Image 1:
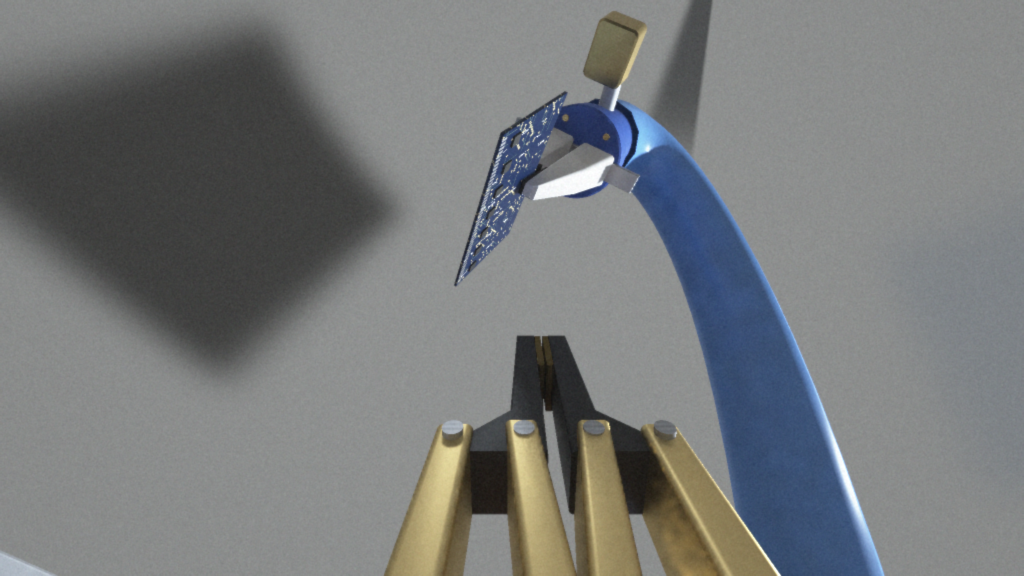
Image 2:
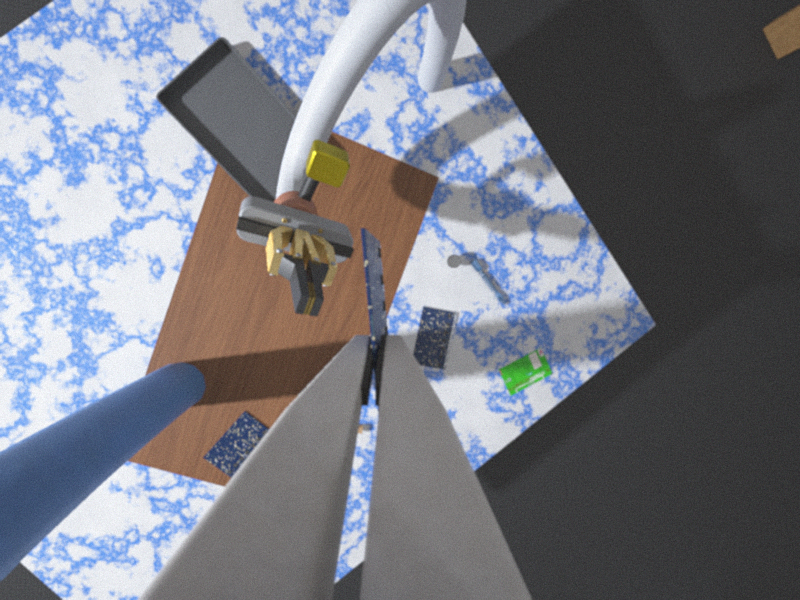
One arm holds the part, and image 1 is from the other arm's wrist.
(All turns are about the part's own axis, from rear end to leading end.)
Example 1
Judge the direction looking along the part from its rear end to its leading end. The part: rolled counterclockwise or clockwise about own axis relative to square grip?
counterclockwise
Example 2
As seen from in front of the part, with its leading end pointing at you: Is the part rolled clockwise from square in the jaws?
yes
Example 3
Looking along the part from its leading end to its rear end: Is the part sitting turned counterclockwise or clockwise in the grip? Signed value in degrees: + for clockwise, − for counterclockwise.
+4.8
